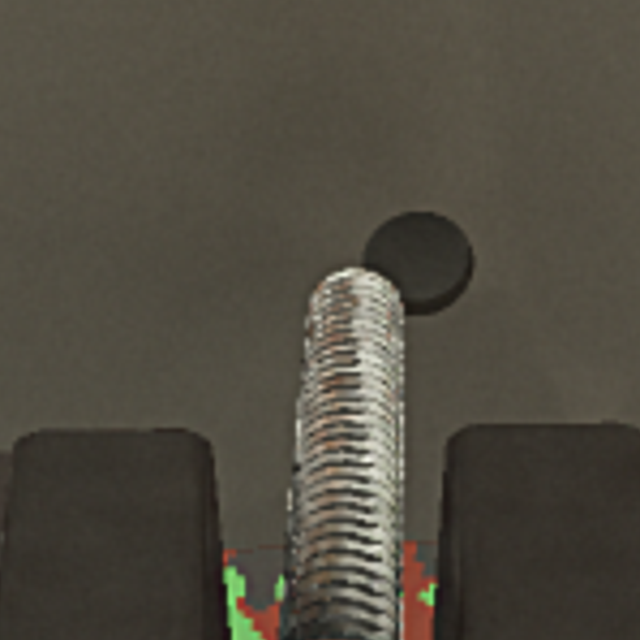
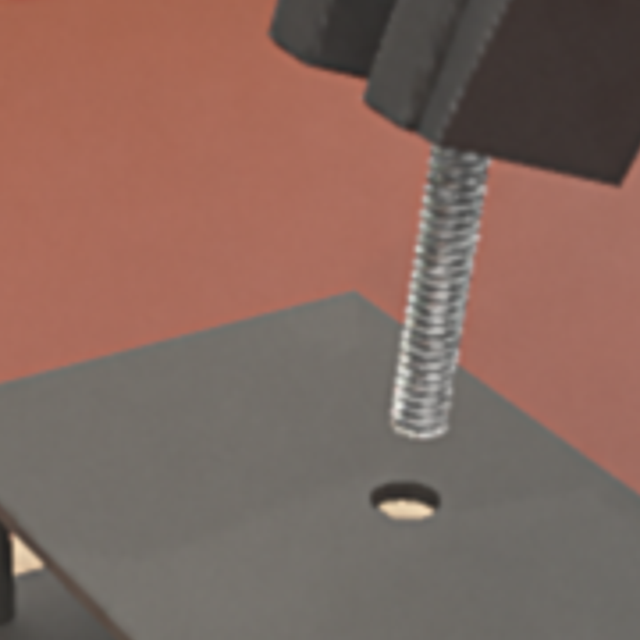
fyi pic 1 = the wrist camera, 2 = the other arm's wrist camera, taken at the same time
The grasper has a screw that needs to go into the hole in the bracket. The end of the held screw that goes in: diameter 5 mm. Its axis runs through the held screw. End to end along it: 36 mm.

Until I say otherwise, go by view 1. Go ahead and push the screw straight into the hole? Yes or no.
No. Tilt the screw's rear end 3° right and 3° toward the camera, pivoting on its tip. Move the screw 3.6 mm right and 2.1 mm away from the camera. Then slide it straight in.
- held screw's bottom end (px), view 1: (355, 309)
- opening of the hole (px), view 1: (417, 264)
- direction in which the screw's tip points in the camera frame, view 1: [0.05, -0.59, 0.81]
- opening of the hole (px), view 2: (405, 499)
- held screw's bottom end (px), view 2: (417, 426)
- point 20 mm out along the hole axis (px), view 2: (421, 292)
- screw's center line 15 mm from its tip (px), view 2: (443, 264)
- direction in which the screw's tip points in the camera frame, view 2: [-0.04, 0.76, 0.65]
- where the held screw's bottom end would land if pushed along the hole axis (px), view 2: (410, 523)
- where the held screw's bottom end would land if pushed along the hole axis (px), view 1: (352, 236)
